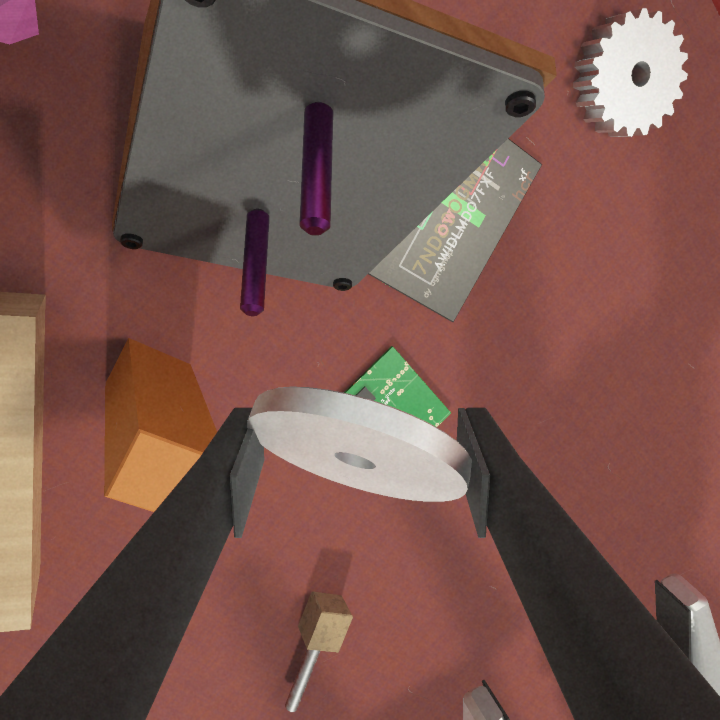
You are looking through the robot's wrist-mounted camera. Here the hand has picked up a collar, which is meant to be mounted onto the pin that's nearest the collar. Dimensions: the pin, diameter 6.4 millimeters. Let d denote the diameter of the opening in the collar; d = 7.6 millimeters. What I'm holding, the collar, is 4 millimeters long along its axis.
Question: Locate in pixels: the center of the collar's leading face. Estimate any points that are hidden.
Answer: (362, 437)
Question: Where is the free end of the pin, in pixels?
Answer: (314, 231)
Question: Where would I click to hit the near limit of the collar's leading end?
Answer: (370, 398)
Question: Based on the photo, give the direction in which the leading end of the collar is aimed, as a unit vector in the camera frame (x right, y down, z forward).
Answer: [0.28, -0.87, 0.40]
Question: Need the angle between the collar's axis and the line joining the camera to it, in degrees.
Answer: 73
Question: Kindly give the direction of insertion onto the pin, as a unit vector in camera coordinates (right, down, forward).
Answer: [0.01, -0.94, 0.33]
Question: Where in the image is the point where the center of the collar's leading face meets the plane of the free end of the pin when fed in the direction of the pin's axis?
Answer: (363, 219)
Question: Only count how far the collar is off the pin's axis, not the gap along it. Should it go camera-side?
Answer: No.
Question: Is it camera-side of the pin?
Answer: Yes.
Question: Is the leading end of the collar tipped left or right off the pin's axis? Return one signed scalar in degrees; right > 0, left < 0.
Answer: 16
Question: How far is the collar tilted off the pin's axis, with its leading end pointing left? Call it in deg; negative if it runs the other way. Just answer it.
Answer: -16
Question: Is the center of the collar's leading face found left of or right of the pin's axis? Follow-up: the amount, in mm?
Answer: 9.8 mm right
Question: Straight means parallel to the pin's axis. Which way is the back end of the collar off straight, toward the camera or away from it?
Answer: Toward the camera, by 5°.
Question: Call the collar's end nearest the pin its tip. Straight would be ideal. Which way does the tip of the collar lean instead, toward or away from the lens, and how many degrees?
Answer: Away from the lens, 5°
